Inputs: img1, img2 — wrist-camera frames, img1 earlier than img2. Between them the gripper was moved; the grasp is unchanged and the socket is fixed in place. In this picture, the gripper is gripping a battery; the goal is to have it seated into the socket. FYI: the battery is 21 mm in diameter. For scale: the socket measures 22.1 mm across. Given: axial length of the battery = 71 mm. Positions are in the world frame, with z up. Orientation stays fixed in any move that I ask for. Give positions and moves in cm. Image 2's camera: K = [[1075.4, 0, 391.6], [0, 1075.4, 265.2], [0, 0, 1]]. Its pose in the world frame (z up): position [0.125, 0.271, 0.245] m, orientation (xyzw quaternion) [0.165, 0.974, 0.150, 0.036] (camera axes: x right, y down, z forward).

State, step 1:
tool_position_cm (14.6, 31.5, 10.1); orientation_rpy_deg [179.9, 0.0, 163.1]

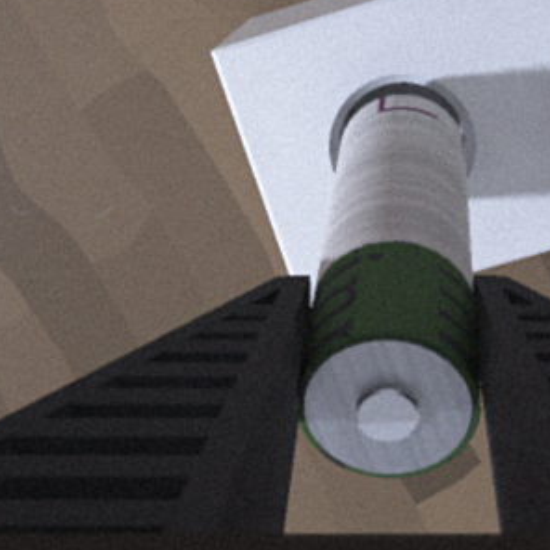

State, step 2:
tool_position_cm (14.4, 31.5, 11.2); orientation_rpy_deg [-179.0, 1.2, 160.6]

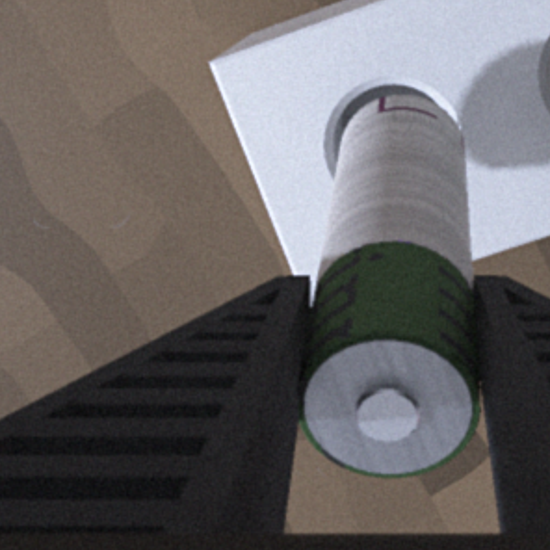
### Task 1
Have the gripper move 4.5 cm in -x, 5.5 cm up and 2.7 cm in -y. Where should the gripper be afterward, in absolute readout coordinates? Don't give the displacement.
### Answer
(9.9, 28.8, 16.7)
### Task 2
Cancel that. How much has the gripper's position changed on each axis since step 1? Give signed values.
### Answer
(-0.2, 0.0, 1.1)
